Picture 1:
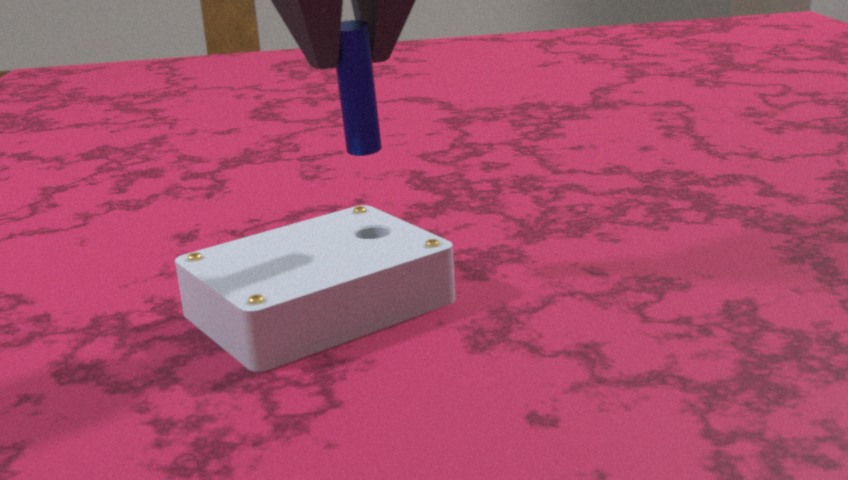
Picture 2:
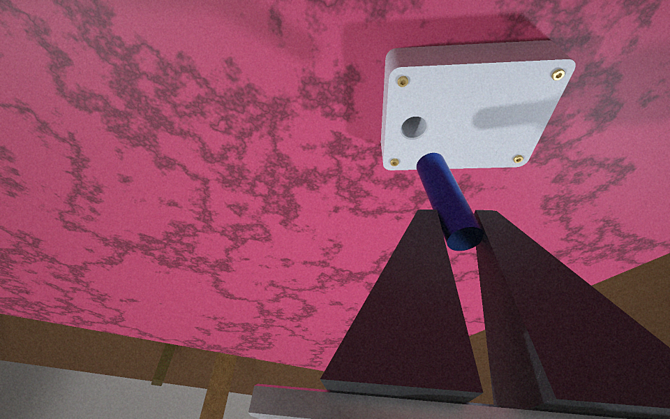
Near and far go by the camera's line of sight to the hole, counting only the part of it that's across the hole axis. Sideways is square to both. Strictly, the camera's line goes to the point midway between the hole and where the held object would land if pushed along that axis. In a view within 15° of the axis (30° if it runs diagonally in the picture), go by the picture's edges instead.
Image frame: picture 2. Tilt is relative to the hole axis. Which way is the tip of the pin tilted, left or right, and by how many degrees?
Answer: Left, 6 degrees

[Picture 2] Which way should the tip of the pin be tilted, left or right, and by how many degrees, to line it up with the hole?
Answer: Right, 6 degrees

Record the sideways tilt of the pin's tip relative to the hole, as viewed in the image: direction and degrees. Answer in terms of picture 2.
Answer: Left, 6°

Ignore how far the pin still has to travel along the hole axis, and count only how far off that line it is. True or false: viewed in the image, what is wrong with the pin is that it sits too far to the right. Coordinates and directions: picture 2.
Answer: True

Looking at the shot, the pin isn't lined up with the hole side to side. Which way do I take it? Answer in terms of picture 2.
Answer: Left

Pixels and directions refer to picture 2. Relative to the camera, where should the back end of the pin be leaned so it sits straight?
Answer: Away from the camera

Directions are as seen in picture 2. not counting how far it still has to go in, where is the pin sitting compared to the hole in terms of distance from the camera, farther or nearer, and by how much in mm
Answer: nearer, 2 mm

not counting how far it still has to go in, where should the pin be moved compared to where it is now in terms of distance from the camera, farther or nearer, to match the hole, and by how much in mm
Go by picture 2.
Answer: farther, 2 mm

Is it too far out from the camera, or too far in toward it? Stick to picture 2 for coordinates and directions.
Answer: Too far in toward the camera, 2 mm.
